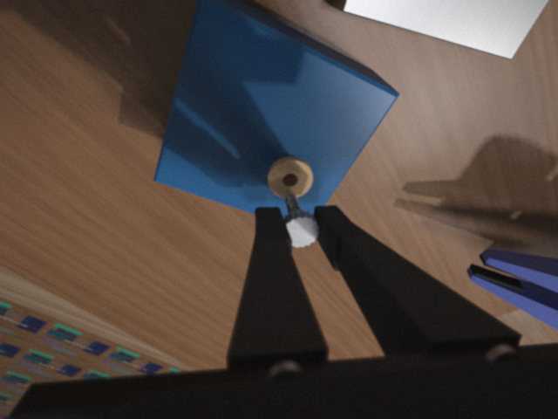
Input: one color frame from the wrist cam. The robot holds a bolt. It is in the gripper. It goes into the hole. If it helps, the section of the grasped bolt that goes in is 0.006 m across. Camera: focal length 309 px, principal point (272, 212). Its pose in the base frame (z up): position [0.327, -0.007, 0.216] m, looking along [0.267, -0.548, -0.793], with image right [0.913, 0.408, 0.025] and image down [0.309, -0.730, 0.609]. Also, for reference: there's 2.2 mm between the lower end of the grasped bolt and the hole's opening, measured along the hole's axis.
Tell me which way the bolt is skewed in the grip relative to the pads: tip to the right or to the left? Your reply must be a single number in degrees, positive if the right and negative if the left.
0
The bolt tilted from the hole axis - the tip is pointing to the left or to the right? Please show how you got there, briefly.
Tip at (290, 198)
20 mm back along its center line: (298, 222)
If it were straight, that would be at (294, 226)
The difference has a component of 4.4 px to the right
At about 2.47 px/mm, that's 4.4 / 2.47 = 1.8 mm
Its tail end leans asin(1.8 / 20) = 5° that way, so its tip points to the left
Answer: Left
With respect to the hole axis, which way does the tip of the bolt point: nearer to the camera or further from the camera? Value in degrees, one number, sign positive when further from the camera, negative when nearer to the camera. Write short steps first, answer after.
Tip at (290, 198)
20 mm back along its center line: (298, 222)
If it were straight, that would be at (294, 226)
The difference has a component of 3.0 px nearer to the camera
At about 1.89 px/mm, that's 3.0 / 1.89 = 1.6 mm
Its tail end leans asin(1.6 / 20) = 5° that way, so its tip points further from the camera
Answer: 5
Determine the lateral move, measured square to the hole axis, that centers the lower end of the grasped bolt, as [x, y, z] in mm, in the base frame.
[-3.7, 7.5, 0.0]
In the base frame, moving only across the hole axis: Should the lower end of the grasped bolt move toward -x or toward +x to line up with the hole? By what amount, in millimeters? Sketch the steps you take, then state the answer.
Move to the right ≈ 0.9 mm, along [0.85, 0.53, 0.00]
Move further from the camera ≈ -8.3 mm, along [0.53, -0.85, 0.00]
x: 0.9 × 0.85 + -8.3 × 0.53 = -3.6 mm
Answer: 3.6 mm -x
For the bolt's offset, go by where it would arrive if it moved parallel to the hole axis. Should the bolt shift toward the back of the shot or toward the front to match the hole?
Toward the front
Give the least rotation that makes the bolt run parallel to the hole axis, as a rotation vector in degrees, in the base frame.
[7, -2, 0]
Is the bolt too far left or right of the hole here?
left
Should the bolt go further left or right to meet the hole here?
right
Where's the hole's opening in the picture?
(290, 180)
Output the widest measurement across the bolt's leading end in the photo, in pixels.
13
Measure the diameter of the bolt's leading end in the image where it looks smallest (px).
11
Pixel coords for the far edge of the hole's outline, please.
(291, 186)
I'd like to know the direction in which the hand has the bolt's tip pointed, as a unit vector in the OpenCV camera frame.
[-0.10, -0.53, 0.84]
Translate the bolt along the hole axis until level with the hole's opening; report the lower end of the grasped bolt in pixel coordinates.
(290, 195)
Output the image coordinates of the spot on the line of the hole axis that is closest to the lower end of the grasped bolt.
(290, 182)
